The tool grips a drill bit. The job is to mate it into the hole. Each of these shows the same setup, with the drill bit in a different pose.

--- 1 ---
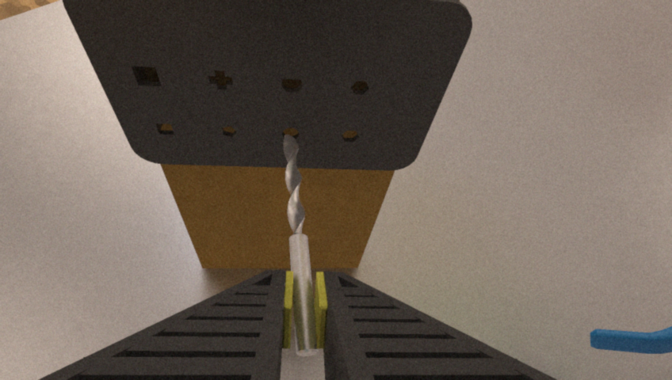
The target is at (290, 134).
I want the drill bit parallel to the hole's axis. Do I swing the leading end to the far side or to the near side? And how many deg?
1 deg to the far side
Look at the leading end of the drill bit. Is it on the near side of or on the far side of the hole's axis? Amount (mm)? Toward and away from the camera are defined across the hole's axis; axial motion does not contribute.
1.7 mm to the far side
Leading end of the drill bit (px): (290, 138)

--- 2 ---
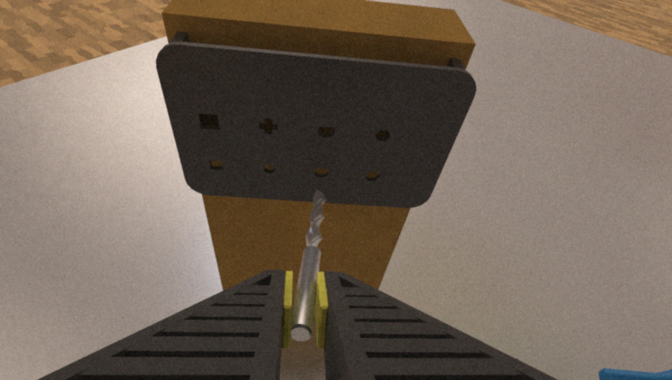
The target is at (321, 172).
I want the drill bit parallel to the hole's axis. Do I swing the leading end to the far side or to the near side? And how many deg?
20 deg to the near side
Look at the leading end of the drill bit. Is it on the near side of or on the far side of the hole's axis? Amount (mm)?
4.3 mm to the far side
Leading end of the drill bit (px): (320, 195)

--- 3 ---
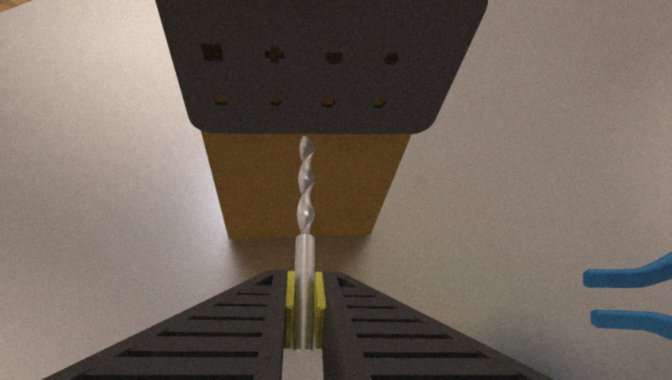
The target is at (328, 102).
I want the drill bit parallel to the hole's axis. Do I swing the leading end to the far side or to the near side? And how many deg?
3 deg to the near side
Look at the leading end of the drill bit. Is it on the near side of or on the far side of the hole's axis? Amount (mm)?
3.7 mm to the near side
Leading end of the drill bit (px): (307, 140)

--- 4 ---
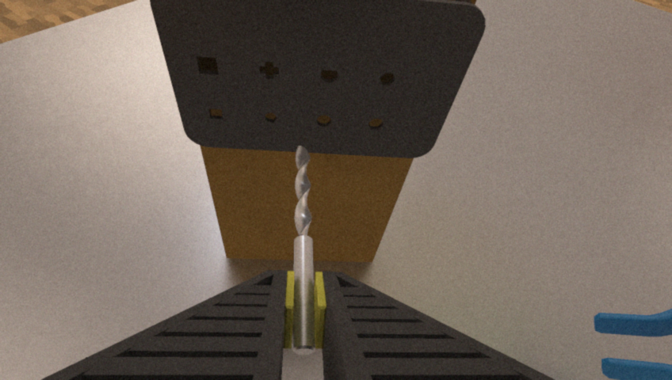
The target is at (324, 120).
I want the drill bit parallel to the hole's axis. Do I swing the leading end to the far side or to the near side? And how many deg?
3 deg to the near side
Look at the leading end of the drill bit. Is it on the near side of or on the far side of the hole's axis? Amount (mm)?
0.5 mm to the near side
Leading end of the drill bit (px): (302, 150)
